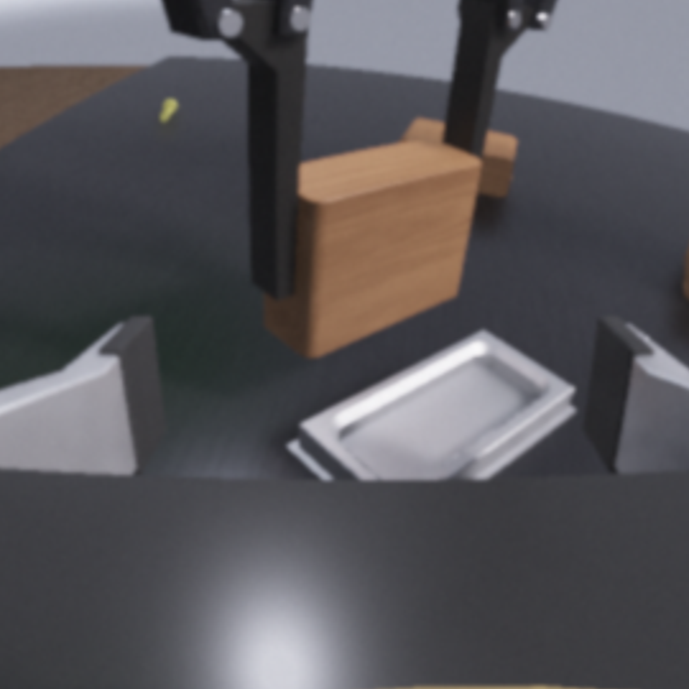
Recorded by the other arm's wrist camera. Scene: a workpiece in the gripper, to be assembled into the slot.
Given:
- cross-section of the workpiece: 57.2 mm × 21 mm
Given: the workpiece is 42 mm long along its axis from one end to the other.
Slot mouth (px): (449, 405)
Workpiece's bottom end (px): (365, 306)
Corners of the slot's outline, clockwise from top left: (329, 427), (486, 343), (550, 385), (398, 486)
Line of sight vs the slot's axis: 50°
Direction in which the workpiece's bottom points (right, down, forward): [-0.09, 0.79, 0.61]
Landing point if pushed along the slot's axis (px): (361, 341)
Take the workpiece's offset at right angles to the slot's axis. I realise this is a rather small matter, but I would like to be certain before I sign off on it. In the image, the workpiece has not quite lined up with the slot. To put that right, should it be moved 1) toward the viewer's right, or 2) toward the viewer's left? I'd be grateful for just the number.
1
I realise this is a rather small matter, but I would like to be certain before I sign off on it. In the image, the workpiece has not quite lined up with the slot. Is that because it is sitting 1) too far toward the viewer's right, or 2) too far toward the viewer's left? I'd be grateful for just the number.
2
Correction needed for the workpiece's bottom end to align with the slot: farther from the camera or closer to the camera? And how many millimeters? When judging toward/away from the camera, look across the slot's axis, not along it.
Closer, 21.7 mm
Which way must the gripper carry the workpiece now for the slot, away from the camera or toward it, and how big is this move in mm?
Toward the camera, 21.7 mm.
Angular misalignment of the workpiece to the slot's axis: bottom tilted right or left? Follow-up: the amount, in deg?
0°
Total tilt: 0°
